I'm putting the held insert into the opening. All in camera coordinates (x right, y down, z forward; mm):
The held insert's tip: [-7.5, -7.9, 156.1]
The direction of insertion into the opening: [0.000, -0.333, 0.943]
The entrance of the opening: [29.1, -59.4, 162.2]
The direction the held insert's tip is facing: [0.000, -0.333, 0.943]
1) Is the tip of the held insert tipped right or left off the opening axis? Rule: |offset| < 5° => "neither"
neither
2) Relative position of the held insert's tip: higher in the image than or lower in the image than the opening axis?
Lower
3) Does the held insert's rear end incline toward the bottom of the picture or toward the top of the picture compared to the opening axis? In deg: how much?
0°
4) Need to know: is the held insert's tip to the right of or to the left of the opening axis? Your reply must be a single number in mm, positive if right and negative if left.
-37
